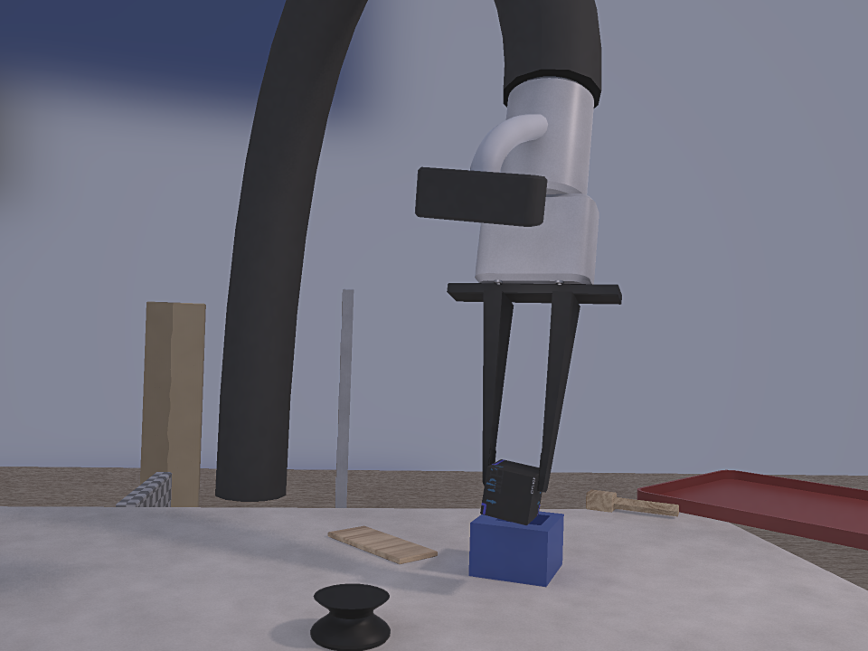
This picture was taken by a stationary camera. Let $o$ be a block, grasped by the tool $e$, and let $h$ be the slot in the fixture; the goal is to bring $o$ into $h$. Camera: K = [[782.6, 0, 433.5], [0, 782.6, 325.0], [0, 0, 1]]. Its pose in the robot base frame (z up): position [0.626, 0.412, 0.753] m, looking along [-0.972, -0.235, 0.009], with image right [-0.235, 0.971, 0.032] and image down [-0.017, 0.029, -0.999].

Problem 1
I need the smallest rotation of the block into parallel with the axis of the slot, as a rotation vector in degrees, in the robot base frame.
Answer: [7, -1, 0]

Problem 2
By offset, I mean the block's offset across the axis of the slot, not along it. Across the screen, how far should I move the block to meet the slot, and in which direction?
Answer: 8 mm to the right

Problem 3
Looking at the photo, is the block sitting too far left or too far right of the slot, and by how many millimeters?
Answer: Too far left, 8 mm

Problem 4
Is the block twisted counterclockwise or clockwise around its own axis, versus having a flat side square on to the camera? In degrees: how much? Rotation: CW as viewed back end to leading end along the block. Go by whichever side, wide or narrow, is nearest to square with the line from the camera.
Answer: clockwise, 13 degrees

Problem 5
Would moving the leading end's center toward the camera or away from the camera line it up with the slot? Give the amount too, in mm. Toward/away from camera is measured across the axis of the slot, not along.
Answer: Unclear from this view: probably between 34 mm away and 45 mm away. A closer look or another angle would help.

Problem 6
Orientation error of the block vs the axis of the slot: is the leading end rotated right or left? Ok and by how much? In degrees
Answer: left, 7 degrees

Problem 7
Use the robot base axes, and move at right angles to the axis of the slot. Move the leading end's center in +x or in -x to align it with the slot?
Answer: -x

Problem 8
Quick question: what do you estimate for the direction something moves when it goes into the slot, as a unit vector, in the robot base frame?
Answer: [0.00, 0.00, -1.00]

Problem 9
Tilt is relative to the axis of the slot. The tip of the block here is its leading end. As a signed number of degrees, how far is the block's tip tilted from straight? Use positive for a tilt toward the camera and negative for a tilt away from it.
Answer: -2°
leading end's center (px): (509, 514)
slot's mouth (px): (523, 517)
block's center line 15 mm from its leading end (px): (514, 487)
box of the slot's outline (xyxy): [495, 510, 550, 525]
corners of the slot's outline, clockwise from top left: (495, 520), (507, 510), (550, 515), (540, 525)
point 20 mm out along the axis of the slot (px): (524, 483)
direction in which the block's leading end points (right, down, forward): [-0.15, 0.99, 0.04]

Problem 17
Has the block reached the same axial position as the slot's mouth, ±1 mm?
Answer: no
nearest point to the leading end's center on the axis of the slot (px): (523, 498)
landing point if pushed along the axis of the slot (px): (509, 536)
